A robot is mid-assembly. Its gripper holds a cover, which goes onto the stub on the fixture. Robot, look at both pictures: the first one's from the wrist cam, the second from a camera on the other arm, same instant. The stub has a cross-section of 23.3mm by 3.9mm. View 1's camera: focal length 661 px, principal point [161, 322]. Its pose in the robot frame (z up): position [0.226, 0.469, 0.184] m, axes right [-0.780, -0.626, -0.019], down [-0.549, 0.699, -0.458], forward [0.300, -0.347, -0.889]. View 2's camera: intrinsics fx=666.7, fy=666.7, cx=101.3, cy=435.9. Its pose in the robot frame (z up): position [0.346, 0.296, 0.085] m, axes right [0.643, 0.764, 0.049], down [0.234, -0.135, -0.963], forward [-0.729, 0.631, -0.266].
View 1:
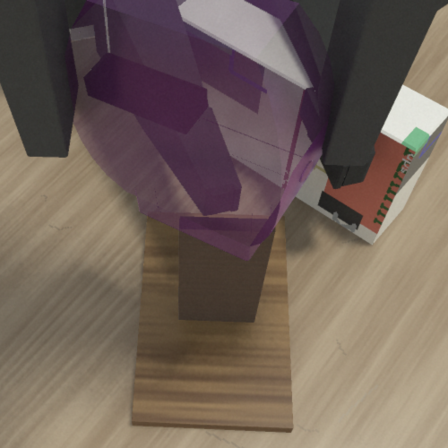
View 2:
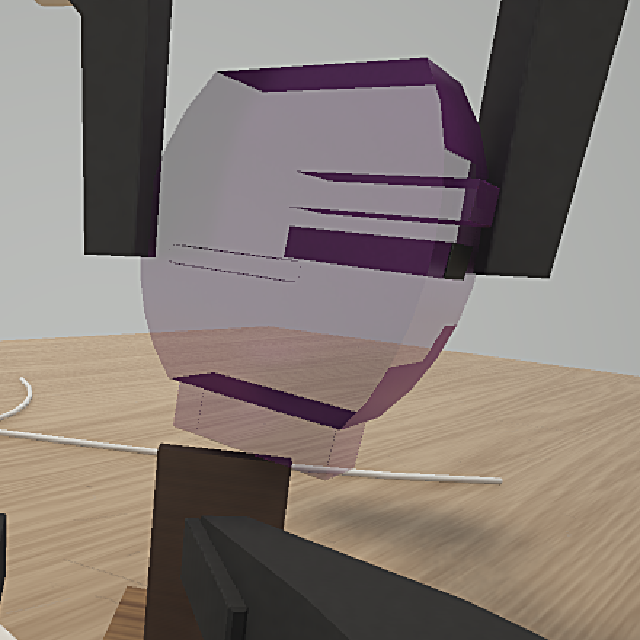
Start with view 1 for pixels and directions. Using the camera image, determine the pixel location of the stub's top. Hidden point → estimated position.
[227, 224]

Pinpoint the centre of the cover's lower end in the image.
[203, 220]

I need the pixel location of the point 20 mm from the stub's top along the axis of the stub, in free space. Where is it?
[233, 169]

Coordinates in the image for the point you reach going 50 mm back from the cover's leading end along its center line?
[192, 44]

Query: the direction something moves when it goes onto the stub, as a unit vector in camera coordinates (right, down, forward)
[0.02, 0.46, 0.89]

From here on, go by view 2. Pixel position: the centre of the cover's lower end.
[258, 446]

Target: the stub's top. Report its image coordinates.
[224, 453]

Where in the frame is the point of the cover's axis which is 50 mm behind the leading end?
[320, 137]

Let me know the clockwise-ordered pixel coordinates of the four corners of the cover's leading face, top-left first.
[171, 426], [205, 418], [355, 469], [325, 481]

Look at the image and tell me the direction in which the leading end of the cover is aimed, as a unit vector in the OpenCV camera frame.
[-0.12, 0.95, 0.30]

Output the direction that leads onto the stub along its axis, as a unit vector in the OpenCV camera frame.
[-0.05, 0.96, 0.27]

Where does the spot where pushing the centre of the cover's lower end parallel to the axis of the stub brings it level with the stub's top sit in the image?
[257, 456]

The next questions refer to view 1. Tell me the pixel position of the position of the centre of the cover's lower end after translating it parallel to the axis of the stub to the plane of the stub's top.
[203, 224]

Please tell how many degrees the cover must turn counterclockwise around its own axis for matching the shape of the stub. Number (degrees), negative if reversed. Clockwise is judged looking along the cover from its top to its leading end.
+29

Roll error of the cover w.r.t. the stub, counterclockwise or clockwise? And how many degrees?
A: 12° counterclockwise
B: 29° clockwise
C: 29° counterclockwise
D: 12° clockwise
B

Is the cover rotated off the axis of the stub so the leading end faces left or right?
right

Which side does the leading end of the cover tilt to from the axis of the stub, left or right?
right

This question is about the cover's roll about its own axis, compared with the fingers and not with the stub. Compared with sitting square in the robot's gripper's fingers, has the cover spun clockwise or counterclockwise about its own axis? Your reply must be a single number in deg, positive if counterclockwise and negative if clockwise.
-30

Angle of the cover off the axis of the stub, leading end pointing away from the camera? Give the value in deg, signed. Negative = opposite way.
-1

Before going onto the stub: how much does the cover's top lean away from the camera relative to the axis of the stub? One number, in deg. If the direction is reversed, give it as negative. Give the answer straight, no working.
+1

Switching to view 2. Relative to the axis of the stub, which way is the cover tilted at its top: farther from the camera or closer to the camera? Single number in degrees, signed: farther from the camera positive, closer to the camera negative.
-1
